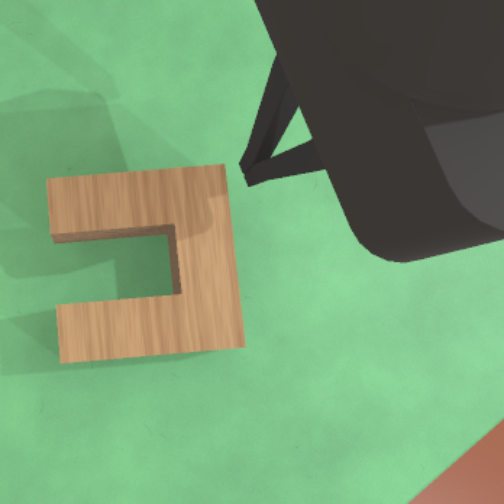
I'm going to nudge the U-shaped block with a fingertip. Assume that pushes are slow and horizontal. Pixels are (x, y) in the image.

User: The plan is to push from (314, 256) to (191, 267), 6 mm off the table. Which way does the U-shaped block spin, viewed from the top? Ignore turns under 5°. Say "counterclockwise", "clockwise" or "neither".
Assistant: neither
